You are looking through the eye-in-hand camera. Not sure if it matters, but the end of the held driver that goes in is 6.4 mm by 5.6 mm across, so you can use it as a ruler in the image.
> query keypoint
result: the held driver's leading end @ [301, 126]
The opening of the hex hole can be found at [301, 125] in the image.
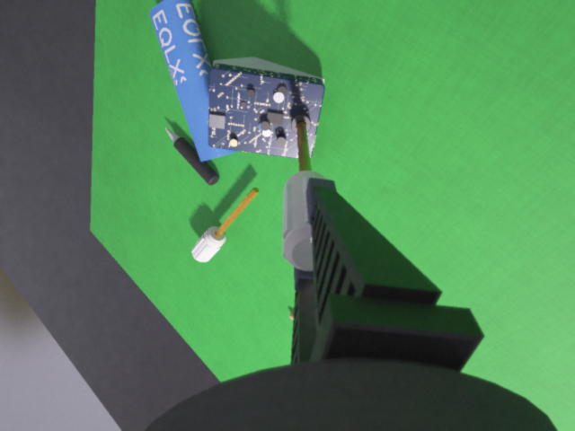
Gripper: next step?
It's lined up and straight, so slide it straight in.
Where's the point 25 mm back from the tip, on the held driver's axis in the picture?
[302, 140]
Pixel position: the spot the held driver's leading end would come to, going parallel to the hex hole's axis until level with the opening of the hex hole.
[301, 125]
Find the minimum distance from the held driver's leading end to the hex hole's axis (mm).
0.1
